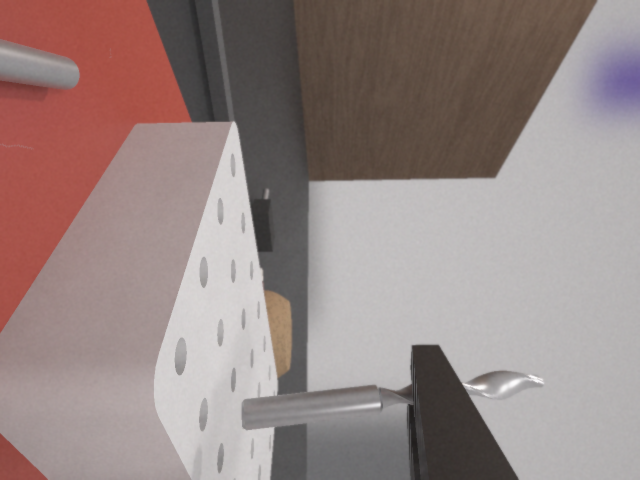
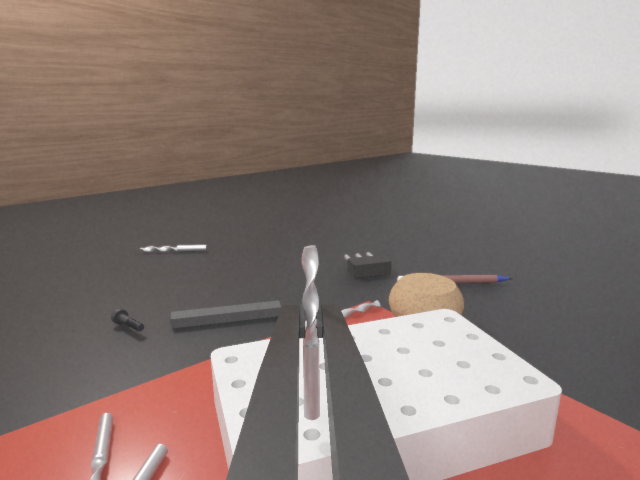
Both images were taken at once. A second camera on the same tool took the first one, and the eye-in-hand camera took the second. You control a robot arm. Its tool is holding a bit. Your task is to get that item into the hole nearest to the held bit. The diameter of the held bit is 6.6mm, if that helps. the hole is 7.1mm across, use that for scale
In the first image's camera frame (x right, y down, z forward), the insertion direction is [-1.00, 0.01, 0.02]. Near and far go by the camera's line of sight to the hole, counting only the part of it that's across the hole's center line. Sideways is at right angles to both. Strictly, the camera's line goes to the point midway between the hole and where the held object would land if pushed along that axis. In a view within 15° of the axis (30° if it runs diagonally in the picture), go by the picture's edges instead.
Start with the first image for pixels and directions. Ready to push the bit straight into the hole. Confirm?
No. Tilt the bit's tail end 6° toward the bottom of the picture and 6° to the near side, pivoting on its leading end. Then guide it straight in.
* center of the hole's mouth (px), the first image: [203, 414]
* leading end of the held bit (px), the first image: [242, 414]
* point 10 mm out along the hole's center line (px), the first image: [248, 414]
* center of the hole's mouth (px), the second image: [311, 434]
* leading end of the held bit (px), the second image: [312, 416]
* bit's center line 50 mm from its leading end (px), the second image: [310, 297]
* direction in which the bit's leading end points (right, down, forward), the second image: [0.01, 0.99, 0.16]
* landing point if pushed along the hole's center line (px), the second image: [312, 434]
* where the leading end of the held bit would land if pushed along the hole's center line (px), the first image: [203, 415]
